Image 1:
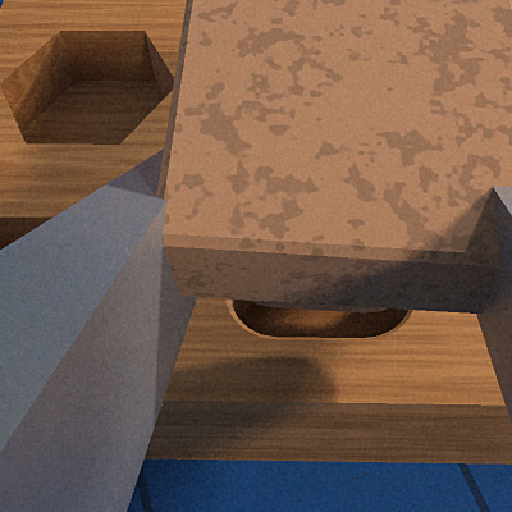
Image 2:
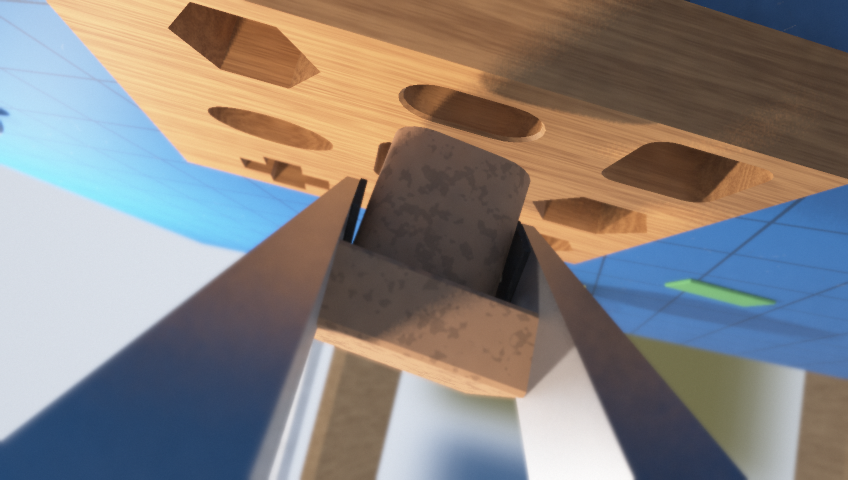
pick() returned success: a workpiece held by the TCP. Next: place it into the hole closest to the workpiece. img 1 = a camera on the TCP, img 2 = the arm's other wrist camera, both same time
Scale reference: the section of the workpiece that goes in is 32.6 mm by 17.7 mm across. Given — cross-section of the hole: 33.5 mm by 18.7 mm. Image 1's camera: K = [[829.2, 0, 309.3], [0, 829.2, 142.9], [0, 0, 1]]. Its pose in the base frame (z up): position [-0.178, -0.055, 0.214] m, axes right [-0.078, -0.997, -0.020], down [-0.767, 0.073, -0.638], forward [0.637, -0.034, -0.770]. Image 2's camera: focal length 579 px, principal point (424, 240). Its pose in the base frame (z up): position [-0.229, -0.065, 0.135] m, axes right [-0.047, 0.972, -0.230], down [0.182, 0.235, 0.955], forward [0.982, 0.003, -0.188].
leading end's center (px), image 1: (319, 262)
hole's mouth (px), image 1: (320, 288)
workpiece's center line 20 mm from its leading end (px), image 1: (332, 202)
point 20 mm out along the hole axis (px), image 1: (319, 228)
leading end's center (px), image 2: (462, 160)
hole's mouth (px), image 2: (471, 115)
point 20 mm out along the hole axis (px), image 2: (452, 195)
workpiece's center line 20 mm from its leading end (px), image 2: (434, 239)
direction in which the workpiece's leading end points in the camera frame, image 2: [0.32, -0.91, 0.27]
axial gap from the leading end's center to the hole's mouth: 11.7 mm
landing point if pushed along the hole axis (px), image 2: (473, 113)
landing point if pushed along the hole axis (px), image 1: (320, 295)
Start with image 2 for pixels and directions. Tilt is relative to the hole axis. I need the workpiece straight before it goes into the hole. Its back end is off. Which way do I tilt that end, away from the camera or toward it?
Away from the camera.
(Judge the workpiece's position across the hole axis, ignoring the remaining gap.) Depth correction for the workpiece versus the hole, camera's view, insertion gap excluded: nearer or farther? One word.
farther
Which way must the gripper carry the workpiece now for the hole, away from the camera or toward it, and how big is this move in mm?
Away from the camera, 1.4 mm.
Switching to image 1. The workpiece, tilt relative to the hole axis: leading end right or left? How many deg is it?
6° left
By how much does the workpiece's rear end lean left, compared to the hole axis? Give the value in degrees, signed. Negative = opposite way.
-6
